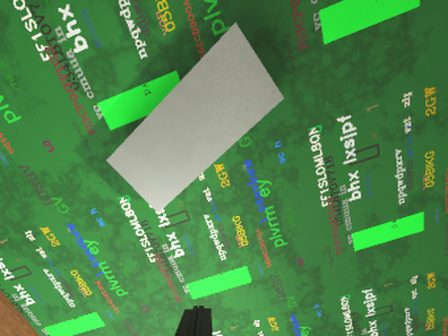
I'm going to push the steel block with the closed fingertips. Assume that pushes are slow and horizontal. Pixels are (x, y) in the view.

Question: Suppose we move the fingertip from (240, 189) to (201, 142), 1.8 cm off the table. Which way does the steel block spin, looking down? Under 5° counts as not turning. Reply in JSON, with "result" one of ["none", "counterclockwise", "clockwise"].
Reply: {"result": "none"}
